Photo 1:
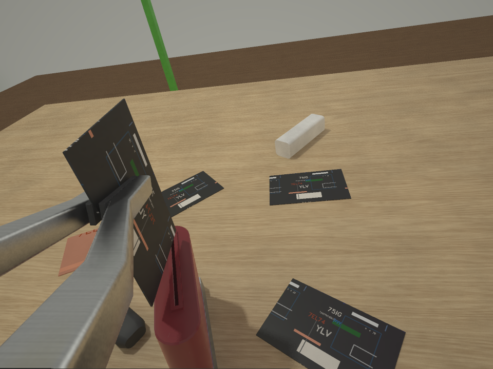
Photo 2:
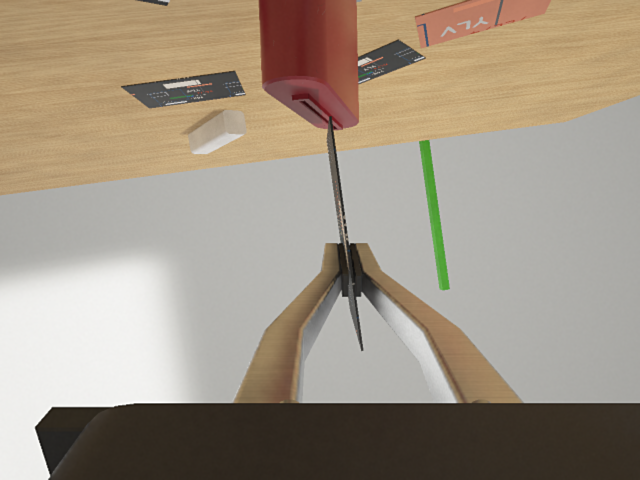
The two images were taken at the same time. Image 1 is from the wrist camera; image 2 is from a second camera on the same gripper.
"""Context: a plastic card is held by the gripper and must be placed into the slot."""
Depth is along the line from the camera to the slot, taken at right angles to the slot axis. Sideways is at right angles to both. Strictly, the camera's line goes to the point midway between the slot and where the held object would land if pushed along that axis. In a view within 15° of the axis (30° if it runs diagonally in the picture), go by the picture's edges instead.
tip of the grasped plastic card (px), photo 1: (165, 263)
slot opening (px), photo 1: (173, 264)
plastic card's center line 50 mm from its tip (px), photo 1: (132, 192)
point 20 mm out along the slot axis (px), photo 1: (167, 240)
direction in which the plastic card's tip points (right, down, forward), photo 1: [0.14, 0.82, 0.56]
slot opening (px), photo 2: (321, 117)
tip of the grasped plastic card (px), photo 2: (328, 129)
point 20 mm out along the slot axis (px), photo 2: (322, 164)
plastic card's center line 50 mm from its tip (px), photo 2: (344, 247)
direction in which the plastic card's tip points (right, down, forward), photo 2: [-0.14, -0.99, -0.10]
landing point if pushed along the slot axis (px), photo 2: (328, 114)
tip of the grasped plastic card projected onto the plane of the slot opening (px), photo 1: (167, 270)
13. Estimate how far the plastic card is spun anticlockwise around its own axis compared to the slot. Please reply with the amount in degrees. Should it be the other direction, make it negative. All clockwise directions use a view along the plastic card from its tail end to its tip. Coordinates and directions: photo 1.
-15
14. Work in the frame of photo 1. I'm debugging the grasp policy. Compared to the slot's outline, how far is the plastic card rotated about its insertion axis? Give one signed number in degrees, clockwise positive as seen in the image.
15°
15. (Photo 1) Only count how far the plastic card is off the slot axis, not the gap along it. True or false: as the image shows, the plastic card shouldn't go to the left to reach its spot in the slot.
True
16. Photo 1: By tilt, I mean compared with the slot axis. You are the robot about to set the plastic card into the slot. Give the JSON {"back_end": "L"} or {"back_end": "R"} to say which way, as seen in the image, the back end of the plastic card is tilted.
{"back_end": "L"}
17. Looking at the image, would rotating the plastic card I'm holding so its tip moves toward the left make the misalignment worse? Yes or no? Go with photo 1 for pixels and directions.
No
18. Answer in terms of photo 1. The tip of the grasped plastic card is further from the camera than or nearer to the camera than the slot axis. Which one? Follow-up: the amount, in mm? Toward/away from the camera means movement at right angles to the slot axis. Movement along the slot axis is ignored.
nearer, 2.9 mm
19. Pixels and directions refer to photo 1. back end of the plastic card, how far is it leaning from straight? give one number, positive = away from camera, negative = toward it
+4°
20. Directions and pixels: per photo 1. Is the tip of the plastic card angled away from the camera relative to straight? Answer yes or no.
no
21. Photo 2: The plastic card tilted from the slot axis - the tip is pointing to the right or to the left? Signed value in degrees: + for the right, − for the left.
-6
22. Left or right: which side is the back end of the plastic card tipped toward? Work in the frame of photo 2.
Right
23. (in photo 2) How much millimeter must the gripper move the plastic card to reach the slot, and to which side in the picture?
2.8 mm to the left
